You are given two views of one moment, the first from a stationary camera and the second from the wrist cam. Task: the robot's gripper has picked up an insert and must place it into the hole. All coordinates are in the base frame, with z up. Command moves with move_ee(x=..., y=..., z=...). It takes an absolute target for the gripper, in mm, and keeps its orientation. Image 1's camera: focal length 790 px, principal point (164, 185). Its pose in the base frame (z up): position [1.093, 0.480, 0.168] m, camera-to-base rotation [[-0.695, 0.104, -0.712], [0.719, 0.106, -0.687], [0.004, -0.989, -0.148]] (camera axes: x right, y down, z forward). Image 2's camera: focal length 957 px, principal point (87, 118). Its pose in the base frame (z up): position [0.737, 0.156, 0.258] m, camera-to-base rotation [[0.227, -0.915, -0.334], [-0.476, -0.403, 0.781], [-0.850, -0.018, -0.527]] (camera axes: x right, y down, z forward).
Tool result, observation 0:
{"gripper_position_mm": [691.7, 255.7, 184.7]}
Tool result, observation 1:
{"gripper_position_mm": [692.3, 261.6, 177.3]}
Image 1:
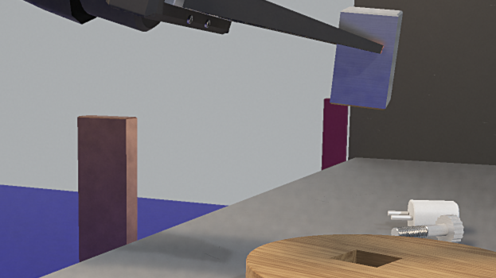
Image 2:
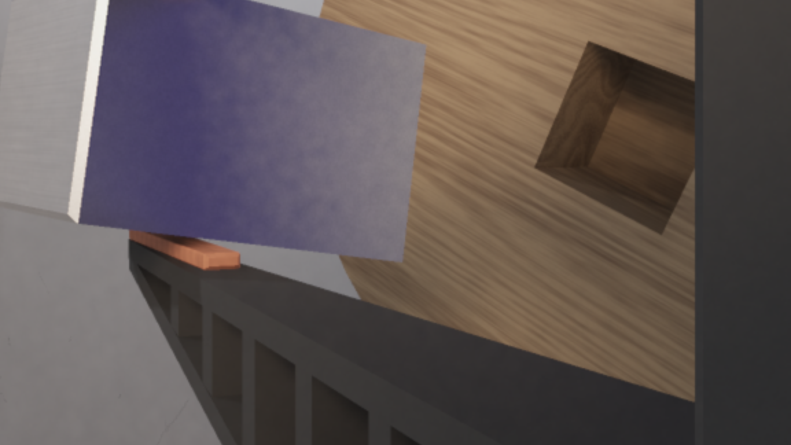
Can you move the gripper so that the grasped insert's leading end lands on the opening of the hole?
move_ee(x=692.3, y=269.5, z=88.2)
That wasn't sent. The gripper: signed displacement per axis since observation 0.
[0.6, 5.9, -7.4]
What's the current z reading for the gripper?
177.3
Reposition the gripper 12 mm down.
move_ee(x=692.3, y=261.6, z=165.3)
